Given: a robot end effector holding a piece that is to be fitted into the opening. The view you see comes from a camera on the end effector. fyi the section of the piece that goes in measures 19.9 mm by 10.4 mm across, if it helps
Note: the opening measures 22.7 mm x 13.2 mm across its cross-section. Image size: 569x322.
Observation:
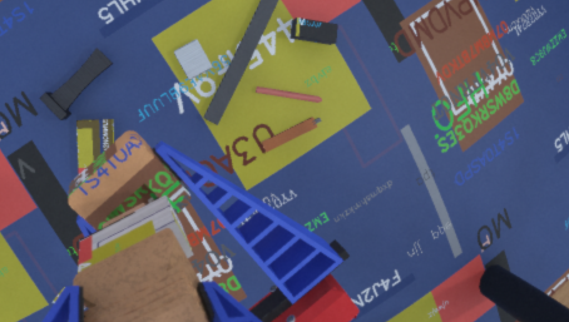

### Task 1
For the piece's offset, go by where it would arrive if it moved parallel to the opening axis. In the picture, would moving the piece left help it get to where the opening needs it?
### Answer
No

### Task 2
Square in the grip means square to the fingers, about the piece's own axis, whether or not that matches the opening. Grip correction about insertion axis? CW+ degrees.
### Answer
+29°

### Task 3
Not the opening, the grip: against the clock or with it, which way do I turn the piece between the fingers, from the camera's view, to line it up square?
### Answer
with

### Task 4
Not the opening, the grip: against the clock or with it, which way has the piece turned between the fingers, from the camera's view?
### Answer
against

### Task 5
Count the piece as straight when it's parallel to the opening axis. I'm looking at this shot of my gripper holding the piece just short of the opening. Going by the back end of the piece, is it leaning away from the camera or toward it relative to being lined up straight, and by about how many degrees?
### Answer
Toward the camera, 2°

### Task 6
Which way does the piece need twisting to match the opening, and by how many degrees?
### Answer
Counterclockwise, 14°

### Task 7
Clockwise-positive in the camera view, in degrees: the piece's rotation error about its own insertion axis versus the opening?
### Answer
14°

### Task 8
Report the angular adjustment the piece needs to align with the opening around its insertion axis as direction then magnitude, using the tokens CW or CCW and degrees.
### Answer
CCW 14

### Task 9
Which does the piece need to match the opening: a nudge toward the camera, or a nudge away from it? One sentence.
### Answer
It needs a nudge toward the camera.

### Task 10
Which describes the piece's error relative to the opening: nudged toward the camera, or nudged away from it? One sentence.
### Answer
It's nudged away from the camera.
